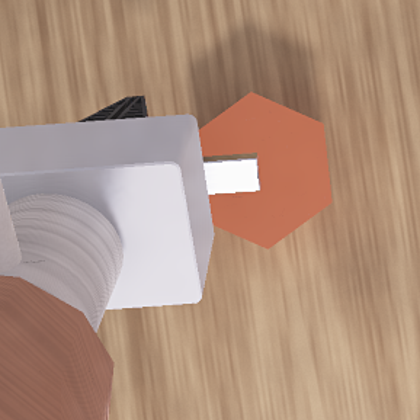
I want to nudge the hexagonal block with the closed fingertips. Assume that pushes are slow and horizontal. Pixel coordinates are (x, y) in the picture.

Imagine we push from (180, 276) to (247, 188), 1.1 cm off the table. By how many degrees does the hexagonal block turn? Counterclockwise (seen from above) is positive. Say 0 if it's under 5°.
0
